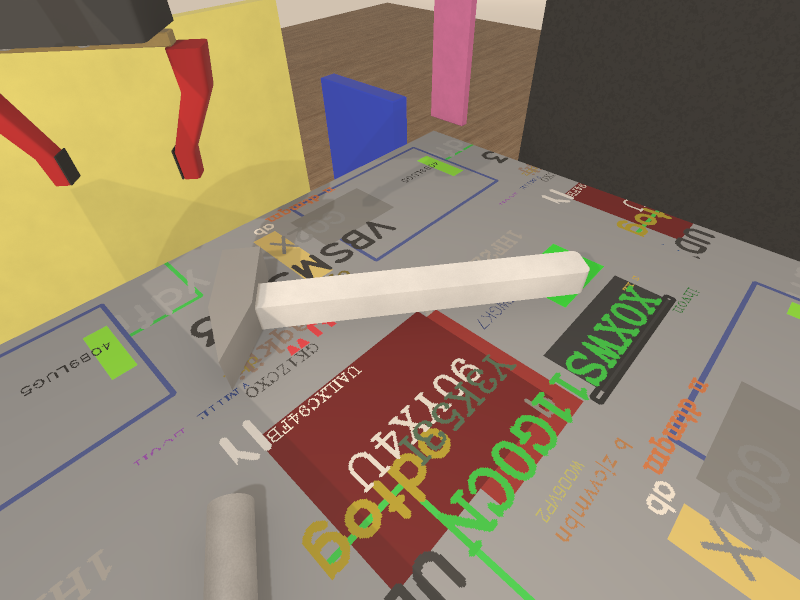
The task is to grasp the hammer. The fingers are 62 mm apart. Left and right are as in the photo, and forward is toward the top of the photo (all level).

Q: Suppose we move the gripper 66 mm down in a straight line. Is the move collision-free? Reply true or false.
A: true
